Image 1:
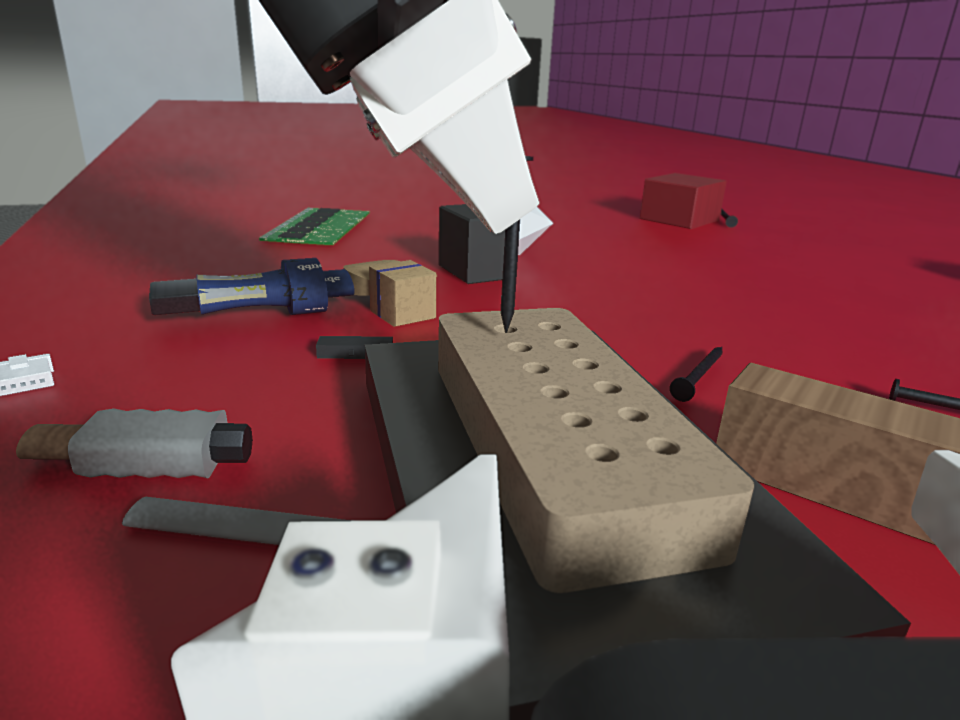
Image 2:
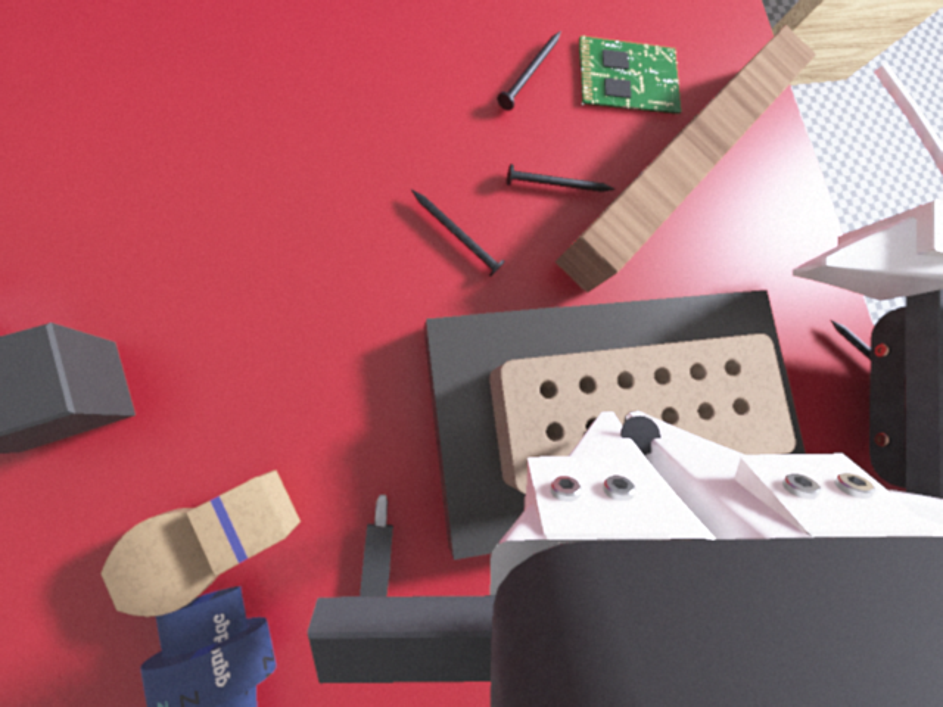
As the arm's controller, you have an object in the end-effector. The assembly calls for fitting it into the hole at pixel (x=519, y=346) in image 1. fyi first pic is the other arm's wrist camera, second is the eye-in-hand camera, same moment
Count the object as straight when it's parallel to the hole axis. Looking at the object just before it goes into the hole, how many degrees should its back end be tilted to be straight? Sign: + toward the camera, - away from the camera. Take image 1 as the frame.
+9°
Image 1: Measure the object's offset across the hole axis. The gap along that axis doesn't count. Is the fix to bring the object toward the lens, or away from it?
Toward the lens, 4 mm.
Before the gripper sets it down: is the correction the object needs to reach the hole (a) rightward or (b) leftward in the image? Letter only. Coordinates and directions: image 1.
a
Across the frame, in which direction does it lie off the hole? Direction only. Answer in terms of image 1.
left
